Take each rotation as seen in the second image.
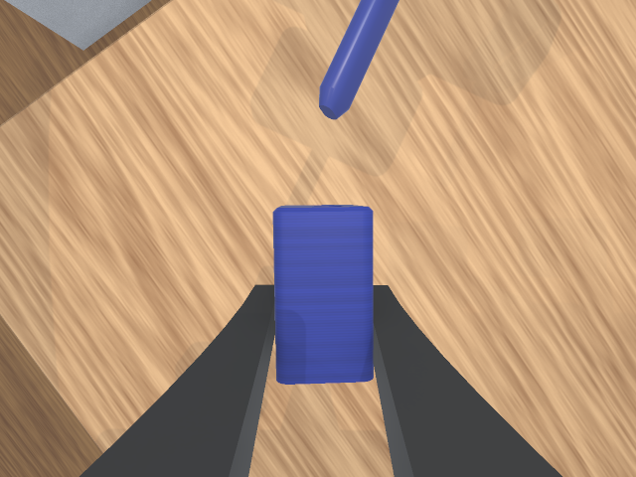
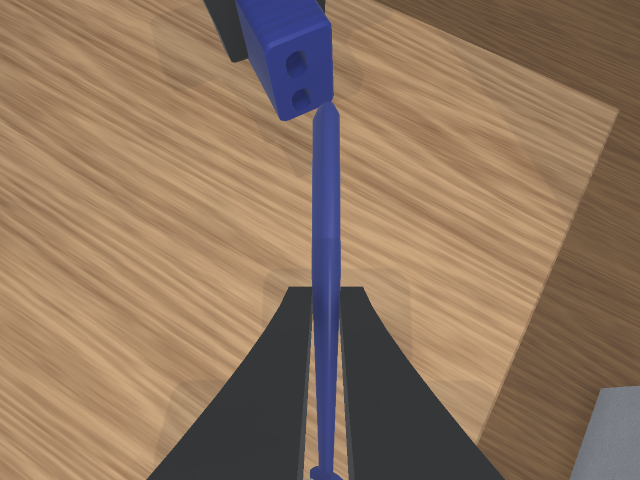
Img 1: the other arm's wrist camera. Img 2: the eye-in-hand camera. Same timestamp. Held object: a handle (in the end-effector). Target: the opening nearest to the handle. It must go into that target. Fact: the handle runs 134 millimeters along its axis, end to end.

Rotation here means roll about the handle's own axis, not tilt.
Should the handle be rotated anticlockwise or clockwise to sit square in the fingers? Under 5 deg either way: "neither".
anticlockwise
